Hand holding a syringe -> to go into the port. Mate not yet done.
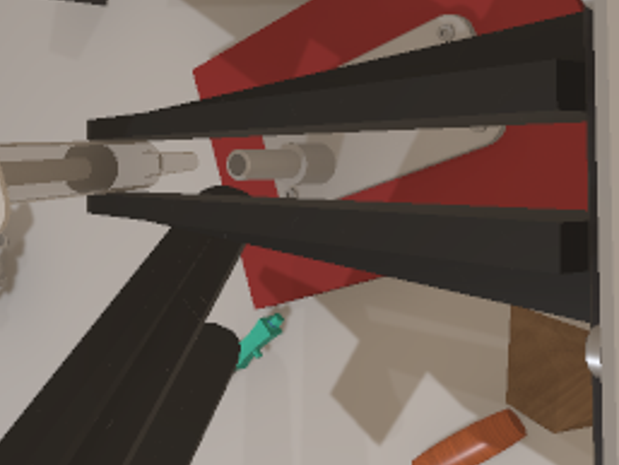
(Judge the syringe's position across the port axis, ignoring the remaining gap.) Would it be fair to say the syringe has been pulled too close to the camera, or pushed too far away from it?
pulled
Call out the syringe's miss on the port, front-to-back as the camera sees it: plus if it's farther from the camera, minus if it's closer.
-10 mm
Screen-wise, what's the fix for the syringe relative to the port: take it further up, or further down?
Take it further down on the screen.
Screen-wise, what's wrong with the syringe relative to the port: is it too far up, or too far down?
It's too far up on the screen.
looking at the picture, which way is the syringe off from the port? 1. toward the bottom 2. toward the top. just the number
2
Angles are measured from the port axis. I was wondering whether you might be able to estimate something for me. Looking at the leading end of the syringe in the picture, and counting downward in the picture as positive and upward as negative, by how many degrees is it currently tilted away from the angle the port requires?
-2°
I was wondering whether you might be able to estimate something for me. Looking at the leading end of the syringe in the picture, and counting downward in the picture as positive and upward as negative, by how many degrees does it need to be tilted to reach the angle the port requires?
+2°
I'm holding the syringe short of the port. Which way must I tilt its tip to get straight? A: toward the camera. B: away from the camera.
A
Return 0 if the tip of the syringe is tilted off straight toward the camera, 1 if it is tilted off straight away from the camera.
1
